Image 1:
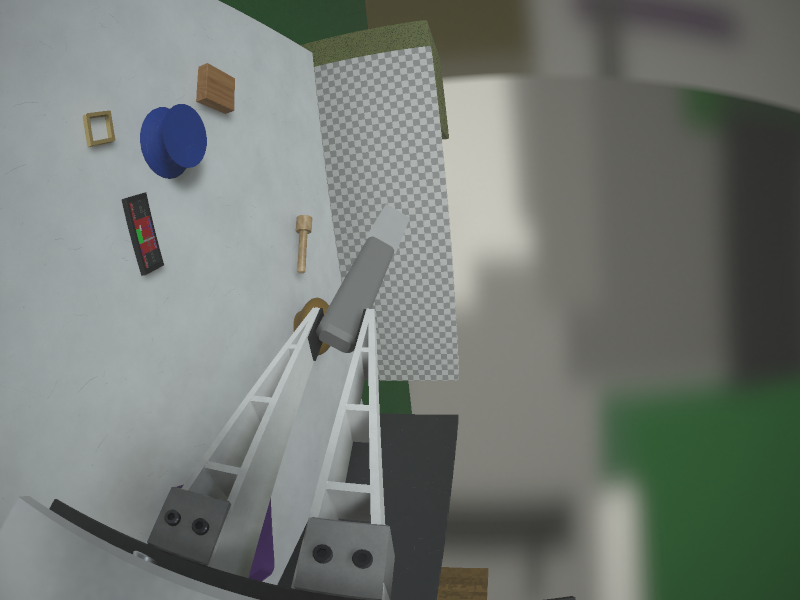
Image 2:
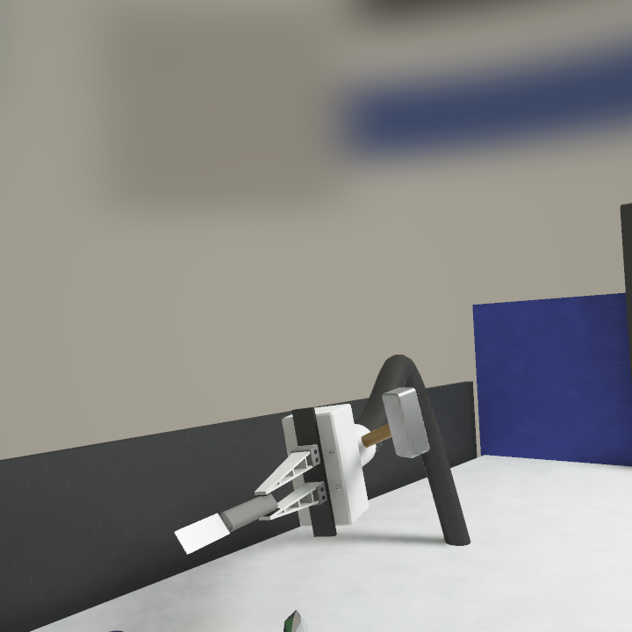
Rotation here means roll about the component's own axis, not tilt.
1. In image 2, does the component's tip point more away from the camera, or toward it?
Toward
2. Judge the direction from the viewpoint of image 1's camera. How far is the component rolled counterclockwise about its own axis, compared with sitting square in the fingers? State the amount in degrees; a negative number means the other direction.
-31
